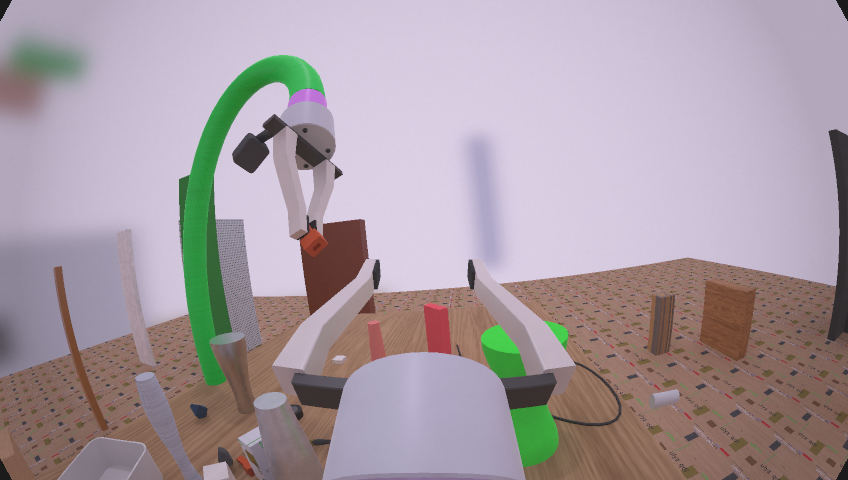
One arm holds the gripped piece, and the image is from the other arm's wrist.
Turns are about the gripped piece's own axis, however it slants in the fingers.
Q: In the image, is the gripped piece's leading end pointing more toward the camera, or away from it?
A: Toward

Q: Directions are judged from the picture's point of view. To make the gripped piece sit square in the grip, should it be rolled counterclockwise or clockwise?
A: Counterclockwise
